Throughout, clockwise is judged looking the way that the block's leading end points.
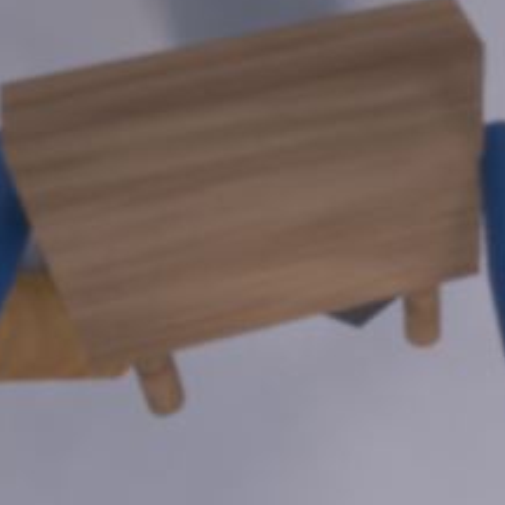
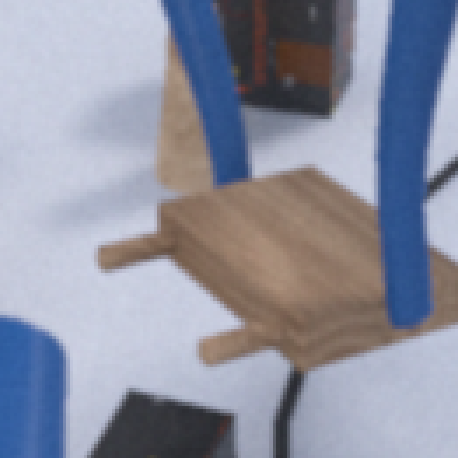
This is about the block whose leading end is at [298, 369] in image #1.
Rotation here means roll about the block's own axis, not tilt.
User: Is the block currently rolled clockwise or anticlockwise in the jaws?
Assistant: Anticlockwise
